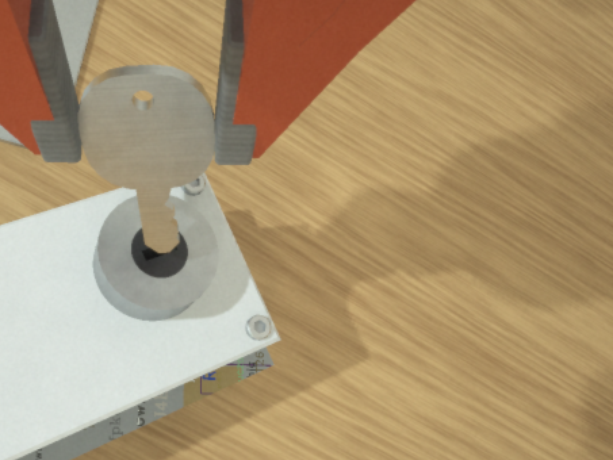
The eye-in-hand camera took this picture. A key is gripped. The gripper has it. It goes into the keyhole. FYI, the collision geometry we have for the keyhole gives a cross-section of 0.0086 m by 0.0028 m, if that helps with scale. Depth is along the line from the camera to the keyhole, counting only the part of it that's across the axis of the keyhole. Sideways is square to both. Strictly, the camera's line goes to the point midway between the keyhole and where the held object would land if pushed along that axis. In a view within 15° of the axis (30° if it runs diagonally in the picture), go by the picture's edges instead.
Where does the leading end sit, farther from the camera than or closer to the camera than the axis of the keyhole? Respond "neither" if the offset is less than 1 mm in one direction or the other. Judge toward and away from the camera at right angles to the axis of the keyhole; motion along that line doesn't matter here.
closer

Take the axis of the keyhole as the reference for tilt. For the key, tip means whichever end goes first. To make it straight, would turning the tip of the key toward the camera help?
No

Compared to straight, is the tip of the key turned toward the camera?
Yes

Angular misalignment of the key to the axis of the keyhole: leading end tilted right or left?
right

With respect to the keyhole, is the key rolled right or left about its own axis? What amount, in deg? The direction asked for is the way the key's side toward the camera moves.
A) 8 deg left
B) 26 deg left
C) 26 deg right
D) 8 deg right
B

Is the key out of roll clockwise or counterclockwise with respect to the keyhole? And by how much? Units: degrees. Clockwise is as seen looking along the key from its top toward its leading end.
clockwise, 26 deg

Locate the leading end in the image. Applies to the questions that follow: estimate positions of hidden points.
(163, 249)

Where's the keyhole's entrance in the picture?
(159, 250)

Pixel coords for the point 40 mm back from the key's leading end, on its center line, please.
(143, 92)

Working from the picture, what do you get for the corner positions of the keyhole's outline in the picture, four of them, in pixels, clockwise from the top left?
(141, 250), (173, 239), (177, 249), (145, 261)

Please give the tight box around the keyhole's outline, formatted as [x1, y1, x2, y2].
[141, 239, 177, 261]

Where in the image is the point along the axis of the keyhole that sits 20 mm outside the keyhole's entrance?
(177, 221)

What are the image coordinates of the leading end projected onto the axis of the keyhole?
(164, 242)

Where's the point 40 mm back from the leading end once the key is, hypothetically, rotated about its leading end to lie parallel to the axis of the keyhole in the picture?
(208, 178)

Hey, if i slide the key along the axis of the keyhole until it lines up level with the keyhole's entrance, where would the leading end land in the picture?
(159, 257)

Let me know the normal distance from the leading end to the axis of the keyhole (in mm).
2 mm

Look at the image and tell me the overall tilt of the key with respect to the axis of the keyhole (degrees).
32 deg
